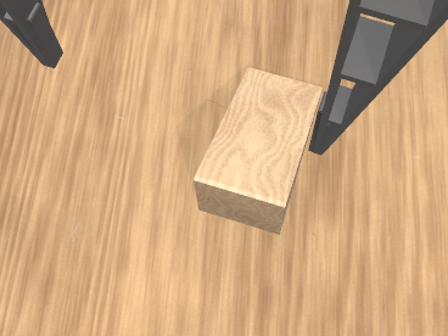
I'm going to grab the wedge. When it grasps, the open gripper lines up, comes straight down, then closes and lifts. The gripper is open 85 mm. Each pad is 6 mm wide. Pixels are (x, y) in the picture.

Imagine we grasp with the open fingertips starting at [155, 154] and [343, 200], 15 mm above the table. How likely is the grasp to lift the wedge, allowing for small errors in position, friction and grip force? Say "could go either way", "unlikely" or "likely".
likely
